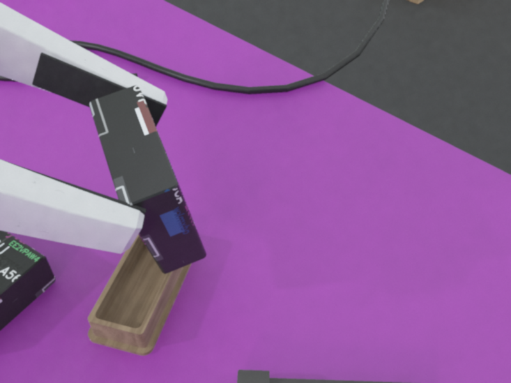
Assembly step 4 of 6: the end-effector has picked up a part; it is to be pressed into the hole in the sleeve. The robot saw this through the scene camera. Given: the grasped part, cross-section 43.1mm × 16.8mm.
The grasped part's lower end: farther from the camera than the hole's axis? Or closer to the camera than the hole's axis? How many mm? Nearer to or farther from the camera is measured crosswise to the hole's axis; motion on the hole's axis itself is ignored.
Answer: 8.5 mm farther
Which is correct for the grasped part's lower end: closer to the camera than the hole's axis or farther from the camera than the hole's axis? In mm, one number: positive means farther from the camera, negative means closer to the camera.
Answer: 8.5
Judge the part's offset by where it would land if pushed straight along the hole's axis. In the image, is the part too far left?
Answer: No
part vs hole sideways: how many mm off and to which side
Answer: 13.5 mm, right
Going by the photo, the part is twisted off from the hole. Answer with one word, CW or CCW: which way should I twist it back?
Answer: CW
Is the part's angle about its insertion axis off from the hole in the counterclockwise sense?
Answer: Yes.
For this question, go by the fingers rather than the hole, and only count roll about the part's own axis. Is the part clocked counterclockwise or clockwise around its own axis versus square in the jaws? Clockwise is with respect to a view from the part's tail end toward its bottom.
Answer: Counterclockwise
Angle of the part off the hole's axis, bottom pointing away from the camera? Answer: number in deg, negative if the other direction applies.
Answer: 11
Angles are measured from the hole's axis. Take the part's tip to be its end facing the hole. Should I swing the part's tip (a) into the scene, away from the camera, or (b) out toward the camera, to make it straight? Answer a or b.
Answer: b
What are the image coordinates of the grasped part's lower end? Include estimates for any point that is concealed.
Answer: [167, 217]
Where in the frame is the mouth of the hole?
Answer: [141, 274]
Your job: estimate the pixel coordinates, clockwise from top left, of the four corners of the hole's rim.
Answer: [143, 227], [184, 236], [139, 329], [93, 317]
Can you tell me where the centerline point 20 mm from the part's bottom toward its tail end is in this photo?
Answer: [153, 189]
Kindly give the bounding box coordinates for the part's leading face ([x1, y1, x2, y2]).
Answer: [133, 168, 206, 274]
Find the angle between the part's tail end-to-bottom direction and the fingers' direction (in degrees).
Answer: 57
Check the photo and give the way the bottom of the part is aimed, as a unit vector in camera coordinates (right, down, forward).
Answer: [0.10, 0.52, 0.85]
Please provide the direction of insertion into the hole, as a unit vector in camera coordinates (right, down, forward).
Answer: [-0.01, 0.70, 0.71]
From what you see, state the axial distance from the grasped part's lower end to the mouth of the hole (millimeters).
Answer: 19.1
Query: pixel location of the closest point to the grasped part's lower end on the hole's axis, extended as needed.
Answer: [134, 242]
